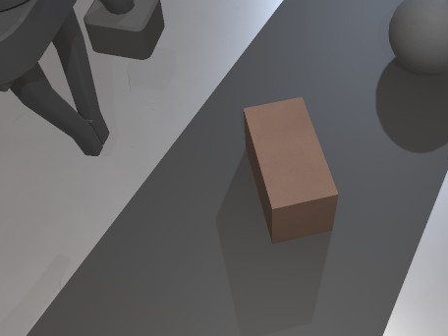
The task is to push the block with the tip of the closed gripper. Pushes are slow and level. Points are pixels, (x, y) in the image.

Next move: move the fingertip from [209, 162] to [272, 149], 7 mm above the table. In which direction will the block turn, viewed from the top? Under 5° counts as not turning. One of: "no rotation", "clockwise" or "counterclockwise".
clockwise
